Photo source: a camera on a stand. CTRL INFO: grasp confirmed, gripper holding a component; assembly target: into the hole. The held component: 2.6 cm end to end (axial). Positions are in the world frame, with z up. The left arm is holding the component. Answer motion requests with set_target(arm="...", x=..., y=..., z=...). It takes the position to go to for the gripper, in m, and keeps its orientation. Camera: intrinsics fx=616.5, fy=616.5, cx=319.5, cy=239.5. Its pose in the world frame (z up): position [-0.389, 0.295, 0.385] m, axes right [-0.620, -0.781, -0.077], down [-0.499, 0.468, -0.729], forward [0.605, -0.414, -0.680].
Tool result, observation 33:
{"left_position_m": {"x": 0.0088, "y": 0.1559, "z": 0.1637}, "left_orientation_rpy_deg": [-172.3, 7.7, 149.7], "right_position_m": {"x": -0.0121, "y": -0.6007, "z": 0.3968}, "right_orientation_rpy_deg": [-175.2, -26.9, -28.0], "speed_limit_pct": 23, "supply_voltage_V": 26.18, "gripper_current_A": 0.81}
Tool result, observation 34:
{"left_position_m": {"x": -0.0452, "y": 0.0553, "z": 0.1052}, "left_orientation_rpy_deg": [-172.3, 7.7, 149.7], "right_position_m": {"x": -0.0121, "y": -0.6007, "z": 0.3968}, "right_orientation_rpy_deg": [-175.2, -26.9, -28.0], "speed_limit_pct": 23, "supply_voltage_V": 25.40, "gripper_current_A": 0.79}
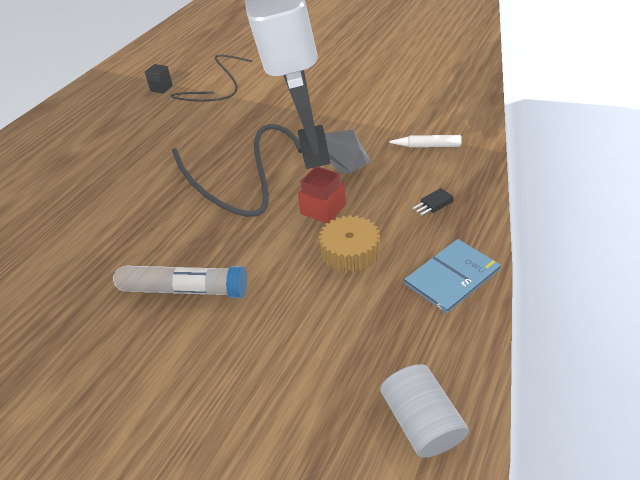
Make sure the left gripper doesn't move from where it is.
set_target(arm="left", x=-0.0452, y=0.0553, z=0.1052)

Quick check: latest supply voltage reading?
25.40 V
